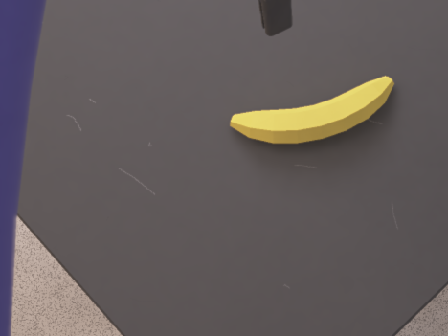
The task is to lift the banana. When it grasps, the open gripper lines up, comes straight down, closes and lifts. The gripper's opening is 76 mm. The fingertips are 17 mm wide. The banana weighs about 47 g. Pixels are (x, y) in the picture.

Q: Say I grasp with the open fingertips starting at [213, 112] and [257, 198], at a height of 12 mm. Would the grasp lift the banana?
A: No
